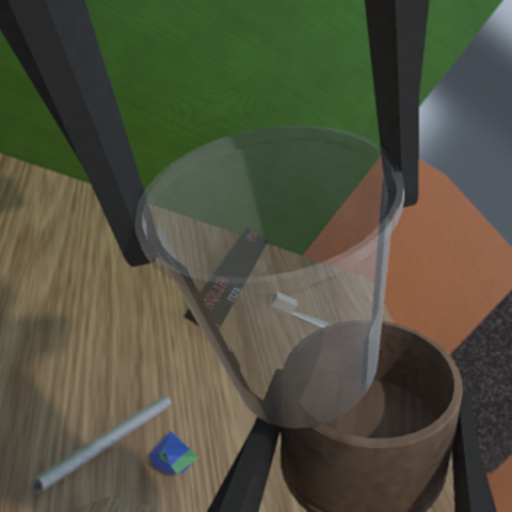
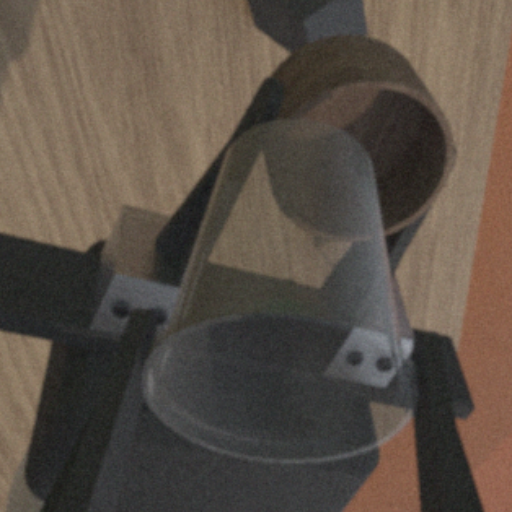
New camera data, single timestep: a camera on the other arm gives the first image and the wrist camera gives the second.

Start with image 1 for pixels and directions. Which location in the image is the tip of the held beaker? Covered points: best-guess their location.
(307, 359)
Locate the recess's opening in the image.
(373, 371)
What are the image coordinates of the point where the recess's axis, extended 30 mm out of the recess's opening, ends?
(386, 245)
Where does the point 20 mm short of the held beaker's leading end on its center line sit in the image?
(294, 292)
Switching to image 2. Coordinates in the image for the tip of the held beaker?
(298, 174)
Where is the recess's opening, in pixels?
(363, 165)
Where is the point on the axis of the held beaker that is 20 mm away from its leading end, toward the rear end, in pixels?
(290, 261)
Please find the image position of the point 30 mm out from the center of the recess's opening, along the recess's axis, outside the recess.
(405, 266)
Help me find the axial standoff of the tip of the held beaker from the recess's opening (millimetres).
4.3
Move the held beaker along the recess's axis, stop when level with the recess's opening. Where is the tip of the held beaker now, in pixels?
(294, 162)
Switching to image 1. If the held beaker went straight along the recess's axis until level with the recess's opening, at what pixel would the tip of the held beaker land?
(306, 376)
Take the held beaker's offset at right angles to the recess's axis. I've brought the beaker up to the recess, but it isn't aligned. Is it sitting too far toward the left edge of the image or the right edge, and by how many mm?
The left edge, 13.8 mm
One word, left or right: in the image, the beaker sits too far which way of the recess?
left
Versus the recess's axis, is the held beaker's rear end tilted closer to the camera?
yes
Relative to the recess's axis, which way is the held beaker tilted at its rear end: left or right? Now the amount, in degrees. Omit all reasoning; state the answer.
7 degrees left
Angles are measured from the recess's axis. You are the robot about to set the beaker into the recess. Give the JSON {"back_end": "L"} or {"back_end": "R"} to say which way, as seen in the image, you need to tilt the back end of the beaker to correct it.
{"back_end": "R"}
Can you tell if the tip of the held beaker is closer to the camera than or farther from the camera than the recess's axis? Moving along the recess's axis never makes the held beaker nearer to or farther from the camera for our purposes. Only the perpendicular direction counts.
closer
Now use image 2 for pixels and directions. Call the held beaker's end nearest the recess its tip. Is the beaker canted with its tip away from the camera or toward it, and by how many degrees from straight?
Tip toward the camera, 8°
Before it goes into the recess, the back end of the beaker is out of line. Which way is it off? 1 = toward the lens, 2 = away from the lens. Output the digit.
2
